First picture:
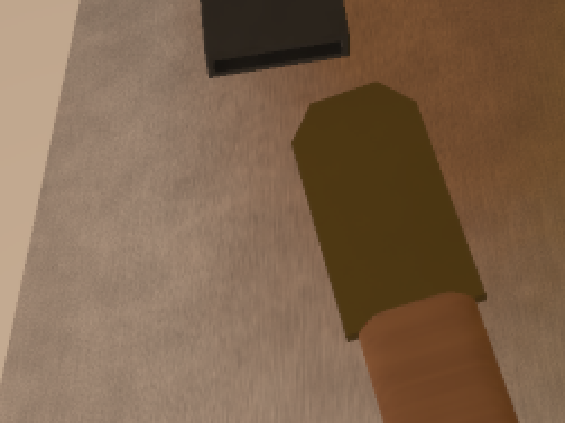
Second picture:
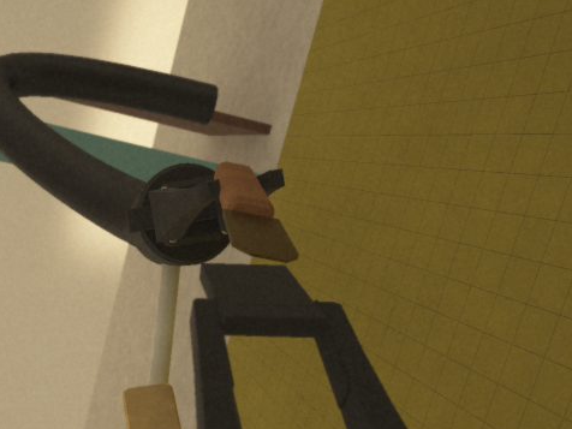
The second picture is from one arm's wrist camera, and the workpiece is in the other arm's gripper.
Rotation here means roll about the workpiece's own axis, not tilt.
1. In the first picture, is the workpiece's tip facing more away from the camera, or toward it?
away

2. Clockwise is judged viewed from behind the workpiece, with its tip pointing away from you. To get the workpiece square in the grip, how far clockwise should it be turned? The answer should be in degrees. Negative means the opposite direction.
19

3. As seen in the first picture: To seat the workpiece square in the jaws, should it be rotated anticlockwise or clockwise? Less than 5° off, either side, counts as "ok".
clockwise
